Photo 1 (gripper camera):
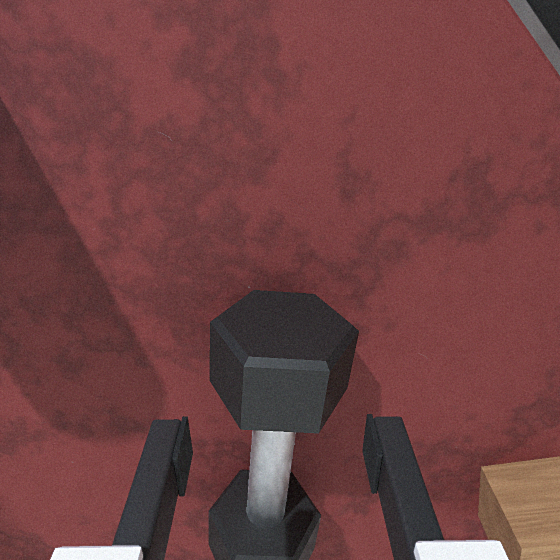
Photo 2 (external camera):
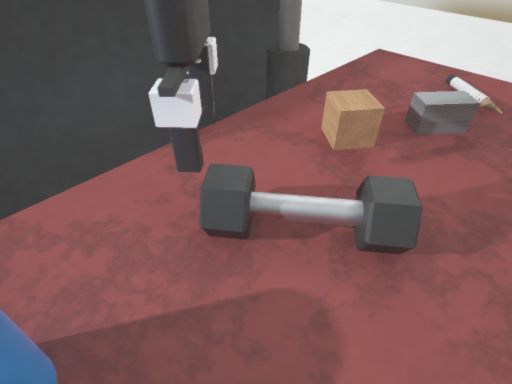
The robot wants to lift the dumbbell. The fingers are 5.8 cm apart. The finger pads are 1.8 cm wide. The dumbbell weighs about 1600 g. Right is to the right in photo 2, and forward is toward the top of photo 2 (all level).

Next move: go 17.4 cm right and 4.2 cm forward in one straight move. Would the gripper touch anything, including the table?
No.
